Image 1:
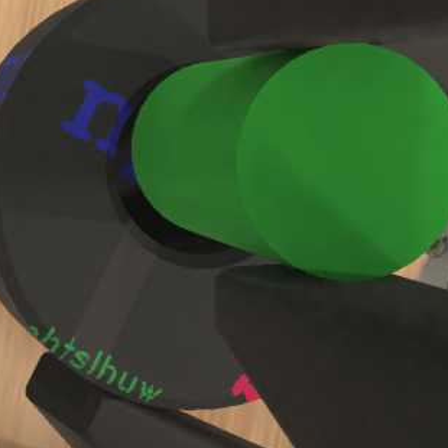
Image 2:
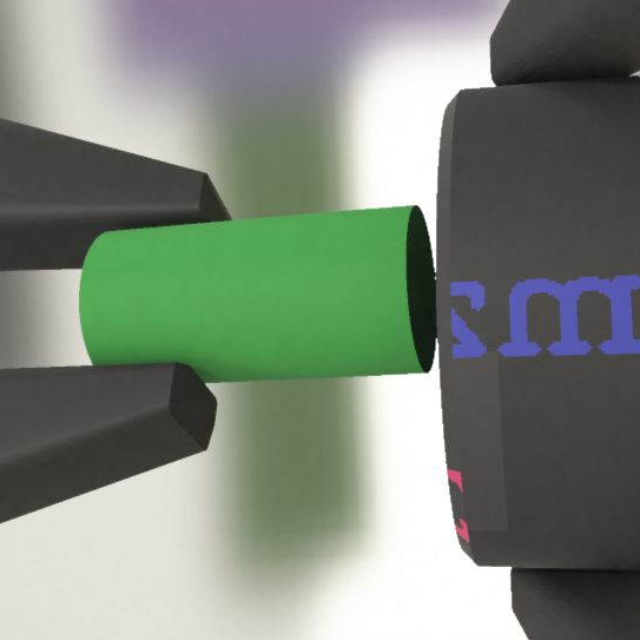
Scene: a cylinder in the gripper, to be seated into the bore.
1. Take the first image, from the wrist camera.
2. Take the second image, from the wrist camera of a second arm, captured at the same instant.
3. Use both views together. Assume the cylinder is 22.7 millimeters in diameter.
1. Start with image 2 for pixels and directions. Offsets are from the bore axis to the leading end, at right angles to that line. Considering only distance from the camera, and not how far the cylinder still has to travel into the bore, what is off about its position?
It is too far from the camera
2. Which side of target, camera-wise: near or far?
Far.
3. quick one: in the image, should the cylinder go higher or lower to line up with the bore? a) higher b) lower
b
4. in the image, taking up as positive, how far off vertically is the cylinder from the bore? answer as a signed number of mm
+2.1 mm
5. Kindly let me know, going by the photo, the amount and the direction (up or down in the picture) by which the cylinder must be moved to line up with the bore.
Down, 2.1 mm
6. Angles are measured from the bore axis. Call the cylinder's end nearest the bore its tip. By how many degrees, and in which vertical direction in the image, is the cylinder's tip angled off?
2° up
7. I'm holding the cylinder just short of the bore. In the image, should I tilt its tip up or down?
Down
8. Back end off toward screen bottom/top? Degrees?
Toward screen bottom, 2°
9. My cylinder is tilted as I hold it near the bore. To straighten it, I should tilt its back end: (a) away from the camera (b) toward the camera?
b
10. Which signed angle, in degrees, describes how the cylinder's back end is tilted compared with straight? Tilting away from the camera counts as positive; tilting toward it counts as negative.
+3°
